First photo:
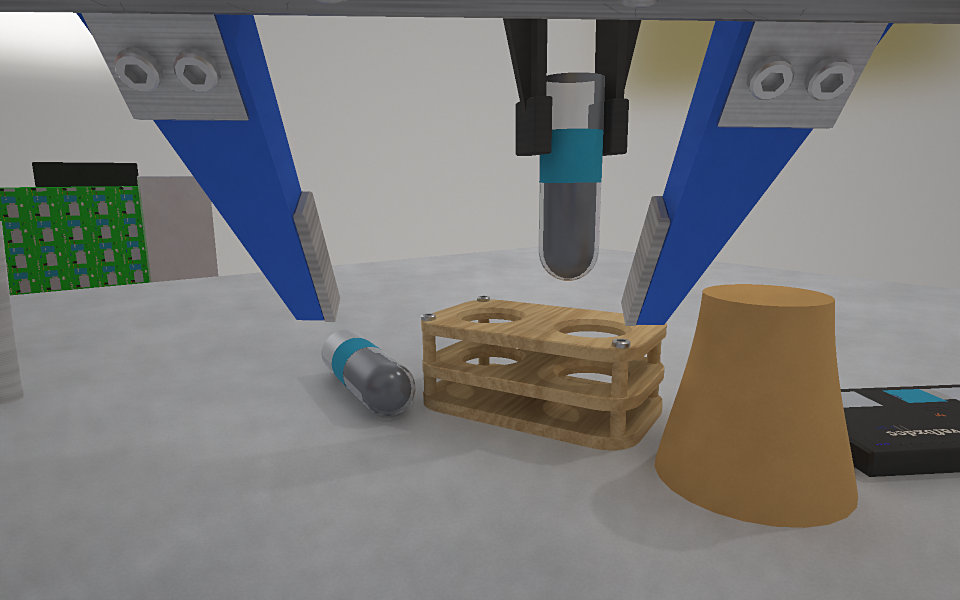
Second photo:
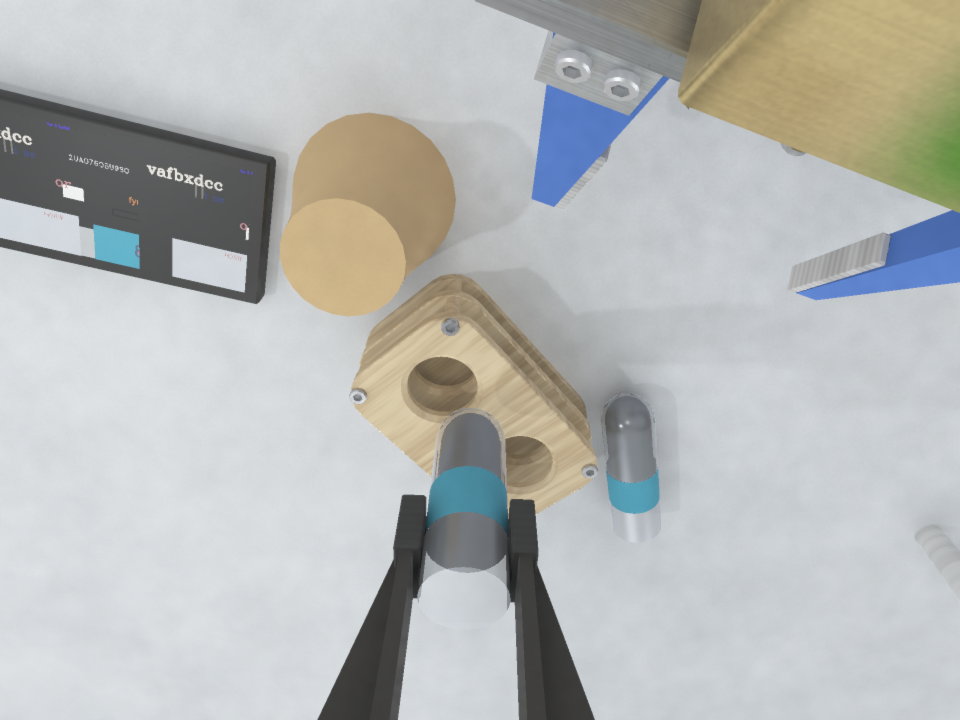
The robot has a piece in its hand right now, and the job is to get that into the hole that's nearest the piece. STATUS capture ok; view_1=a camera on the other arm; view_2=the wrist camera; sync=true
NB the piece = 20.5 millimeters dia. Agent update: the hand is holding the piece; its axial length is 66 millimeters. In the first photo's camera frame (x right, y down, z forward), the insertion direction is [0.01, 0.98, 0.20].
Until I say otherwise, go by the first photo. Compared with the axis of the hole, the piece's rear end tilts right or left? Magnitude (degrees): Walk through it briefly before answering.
Leading end at (567, 280)
50 mm back along its center line: (571, 129)
If it were straight, that would be at (571, 129)
The difference has a component of 0.4 px right
At about 3.08 px/mm, that's 0.4 / 3.08 = 0.1 mm
Its rear end leans asin(0.1 / 50) = 0° that way
Answer: 0°
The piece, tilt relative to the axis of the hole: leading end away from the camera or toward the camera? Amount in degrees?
0°
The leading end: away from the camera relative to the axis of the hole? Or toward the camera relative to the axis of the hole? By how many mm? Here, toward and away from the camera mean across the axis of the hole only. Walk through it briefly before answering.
The first photo: leading end at (567, 280), hole at (592, 327)
The second photo: leading end at (471, 422), hole at (442, 390)
Let g be the gap along the axis, d the offset away from the first photo's camera, and s the offset to the right in the first photo
s ≈ -9.0 mm
In the first photo it looks 16.1 mm out along the axis: 0.97 g + 0.24 d + 0.01 s = 16.1
In the second photo it looks 8.8 mm out along the axis: 0.56 g + 0.77 d - 0.3 s = 8.8
Solving: g = 18.0 mm, d = -5.1 mm
Answer: toward, 5.1 mm
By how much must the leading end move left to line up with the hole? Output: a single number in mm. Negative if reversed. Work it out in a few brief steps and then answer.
Leading end at (567, 280), hole at (592, 327)
Gap along the axis ≈ 17.8 mm
Pushed straight in, it lands at (566, 330)
Its miss has a component of 25.7 px left
Scale that way ≈ 2.87 px/mm
Offset = 25.7 / 2.87 = 9.0 mm
Answer: -9.0
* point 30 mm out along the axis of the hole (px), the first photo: (594, 243)
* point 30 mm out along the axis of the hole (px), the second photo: (435, 447)
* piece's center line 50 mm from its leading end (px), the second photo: (466, 544)
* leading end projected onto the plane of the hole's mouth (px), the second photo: (472, 390)
